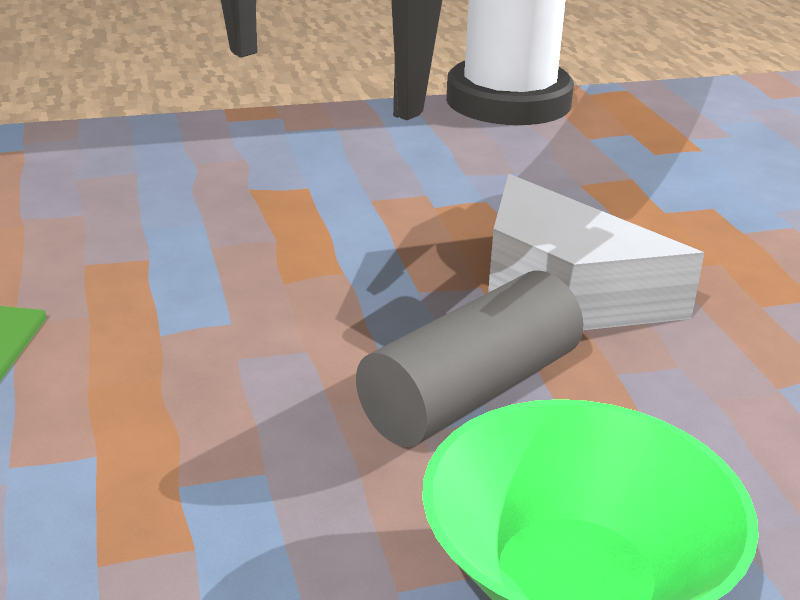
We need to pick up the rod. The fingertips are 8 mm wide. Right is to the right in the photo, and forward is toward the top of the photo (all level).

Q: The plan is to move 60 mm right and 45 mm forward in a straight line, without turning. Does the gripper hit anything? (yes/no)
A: no
